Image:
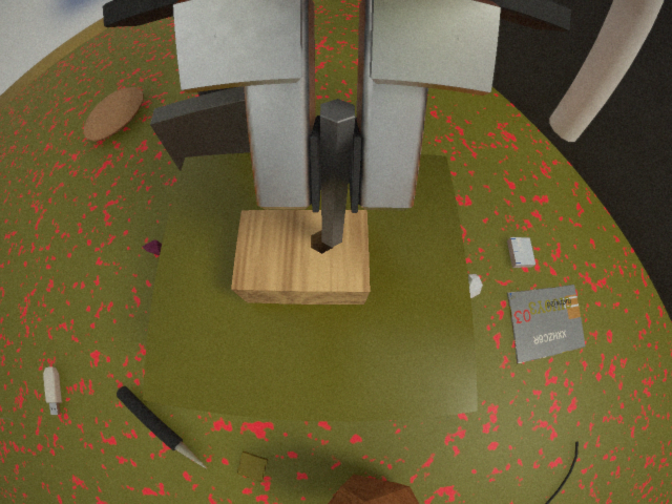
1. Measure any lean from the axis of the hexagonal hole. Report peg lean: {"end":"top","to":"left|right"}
{"end":"top","to":"right"}
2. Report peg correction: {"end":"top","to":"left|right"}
{"end":"top","to":"left"}
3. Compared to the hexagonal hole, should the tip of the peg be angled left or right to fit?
Right.
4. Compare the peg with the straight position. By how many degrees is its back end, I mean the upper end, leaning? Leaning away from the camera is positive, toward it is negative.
+3°
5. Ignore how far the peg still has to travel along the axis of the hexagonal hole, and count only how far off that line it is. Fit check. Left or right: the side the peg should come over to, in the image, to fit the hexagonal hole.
Left
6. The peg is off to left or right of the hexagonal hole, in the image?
Right
